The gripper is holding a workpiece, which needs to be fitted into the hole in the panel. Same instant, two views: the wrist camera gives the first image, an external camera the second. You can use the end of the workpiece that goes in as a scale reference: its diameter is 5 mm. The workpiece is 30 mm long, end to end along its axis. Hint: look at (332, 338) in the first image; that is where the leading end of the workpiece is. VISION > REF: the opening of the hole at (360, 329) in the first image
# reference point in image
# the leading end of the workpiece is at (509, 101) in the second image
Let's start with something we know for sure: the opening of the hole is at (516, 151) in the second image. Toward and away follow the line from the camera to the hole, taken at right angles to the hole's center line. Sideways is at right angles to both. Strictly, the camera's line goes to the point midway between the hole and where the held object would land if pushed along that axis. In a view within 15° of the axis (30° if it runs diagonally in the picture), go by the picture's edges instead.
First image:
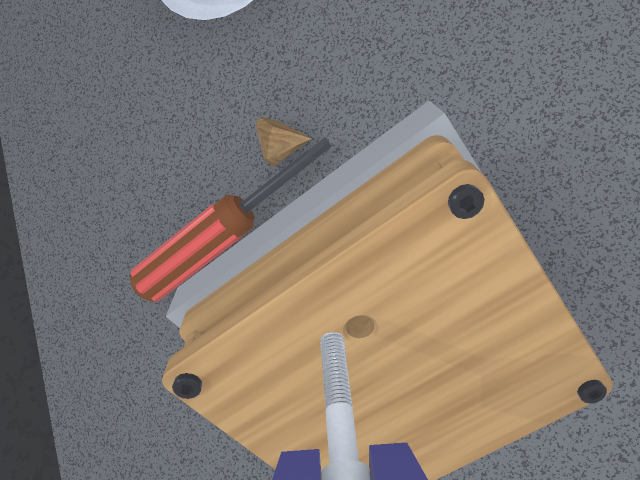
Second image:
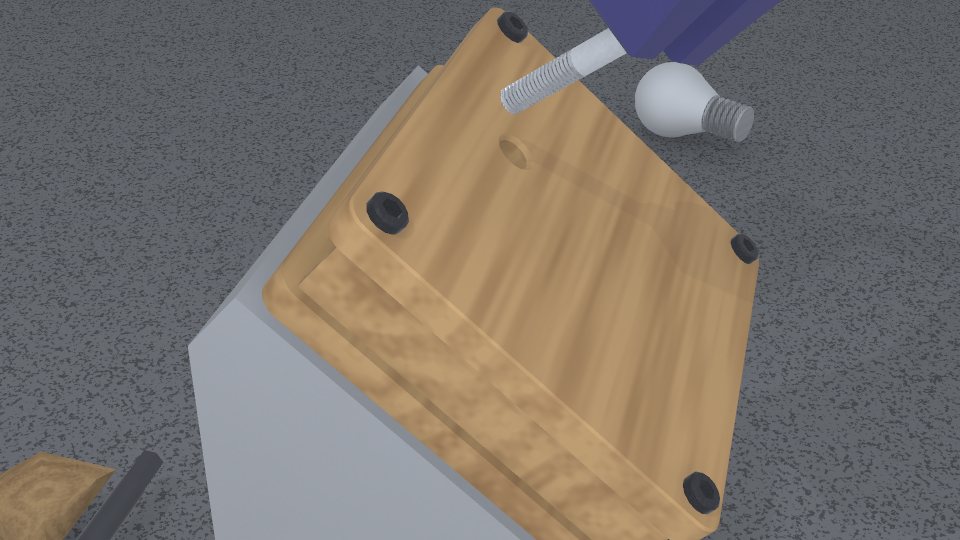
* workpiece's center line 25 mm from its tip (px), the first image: (344, 463)
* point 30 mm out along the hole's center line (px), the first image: (381, 444)
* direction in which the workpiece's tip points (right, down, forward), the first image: [-0.07, -0.68, 0.73]
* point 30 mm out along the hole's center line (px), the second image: (635, 41)
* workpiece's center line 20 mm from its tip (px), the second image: (602, 49)
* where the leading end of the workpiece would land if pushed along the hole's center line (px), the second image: (480, 129)
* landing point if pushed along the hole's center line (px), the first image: (329, 315)

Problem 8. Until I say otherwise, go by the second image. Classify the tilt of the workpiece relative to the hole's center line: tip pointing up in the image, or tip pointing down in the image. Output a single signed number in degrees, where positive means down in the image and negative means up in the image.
-12.3

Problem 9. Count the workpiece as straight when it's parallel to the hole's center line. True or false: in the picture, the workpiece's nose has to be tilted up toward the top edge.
False

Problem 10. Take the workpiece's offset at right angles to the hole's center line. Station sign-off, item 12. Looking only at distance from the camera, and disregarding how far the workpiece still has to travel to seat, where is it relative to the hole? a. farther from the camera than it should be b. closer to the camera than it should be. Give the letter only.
b

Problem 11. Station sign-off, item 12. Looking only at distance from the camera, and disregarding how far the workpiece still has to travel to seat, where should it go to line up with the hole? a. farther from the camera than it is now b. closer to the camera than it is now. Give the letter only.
a

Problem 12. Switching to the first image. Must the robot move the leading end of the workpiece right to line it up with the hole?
yes

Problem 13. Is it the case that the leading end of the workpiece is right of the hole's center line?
no
